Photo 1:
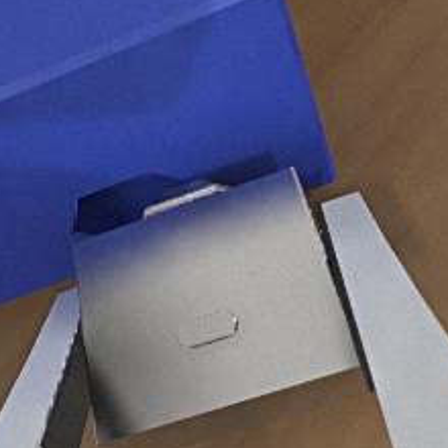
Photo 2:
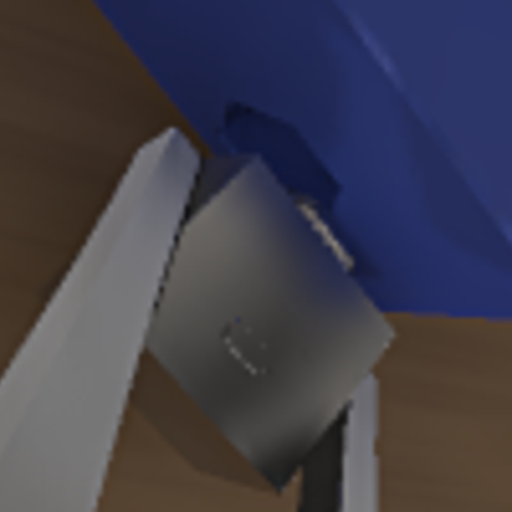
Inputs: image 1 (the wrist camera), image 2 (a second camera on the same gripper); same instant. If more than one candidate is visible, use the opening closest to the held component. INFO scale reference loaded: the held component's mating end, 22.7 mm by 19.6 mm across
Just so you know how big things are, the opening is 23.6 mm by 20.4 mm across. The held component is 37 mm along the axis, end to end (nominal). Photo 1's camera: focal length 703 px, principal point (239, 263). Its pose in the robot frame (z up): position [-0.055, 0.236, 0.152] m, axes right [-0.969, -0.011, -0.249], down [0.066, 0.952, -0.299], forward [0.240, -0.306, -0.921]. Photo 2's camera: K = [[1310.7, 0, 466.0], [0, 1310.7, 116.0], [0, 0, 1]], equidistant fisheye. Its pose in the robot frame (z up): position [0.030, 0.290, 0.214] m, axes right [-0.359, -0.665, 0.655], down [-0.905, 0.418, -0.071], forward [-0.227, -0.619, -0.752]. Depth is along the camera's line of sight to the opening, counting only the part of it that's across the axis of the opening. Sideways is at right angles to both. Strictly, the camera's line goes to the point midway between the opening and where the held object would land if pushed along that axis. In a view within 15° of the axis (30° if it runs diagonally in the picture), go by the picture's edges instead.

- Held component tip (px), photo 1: (193, 198)
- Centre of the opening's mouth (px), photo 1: (137, 211)
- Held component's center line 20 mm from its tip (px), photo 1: (221, 309)
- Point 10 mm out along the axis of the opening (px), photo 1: (150, 263)
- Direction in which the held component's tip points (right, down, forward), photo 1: [-0.24, -0.90, 0.36]
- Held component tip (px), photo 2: (311, 217)
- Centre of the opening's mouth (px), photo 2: (277, 161)
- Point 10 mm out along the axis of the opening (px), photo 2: (236, 207)
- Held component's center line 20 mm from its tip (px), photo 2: (228, 310)
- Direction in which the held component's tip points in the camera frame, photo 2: [0.55, -0.64, 0.54]
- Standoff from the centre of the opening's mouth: 1.7 mm
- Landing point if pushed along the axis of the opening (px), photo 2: (317, 209)
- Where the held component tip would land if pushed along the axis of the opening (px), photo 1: (191, 189)
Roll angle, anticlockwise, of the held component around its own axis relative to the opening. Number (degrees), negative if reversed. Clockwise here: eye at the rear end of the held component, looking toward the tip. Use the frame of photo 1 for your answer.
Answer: 0
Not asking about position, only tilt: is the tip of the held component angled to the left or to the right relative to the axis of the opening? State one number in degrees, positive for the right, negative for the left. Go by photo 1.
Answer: 1
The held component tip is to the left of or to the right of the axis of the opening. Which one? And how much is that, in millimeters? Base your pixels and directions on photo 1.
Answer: Right, 9.6 mm
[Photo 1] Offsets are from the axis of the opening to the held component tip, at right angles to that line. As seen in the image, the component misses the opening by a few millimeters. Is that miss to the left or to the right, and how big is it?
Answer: To the right, 9.6 mm
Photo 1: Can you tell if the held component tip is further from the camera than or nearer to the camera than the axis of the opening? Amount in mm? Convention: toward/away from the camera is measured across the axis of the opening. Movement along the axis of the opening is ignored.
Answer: Nearer, 2.8 mm
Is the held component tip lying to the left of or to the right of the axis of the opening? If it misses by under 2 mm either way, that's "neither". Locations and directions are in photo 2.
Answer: Right
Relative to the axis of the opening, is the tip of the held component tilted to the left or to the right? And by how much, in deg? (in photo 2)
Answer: Right, 1°
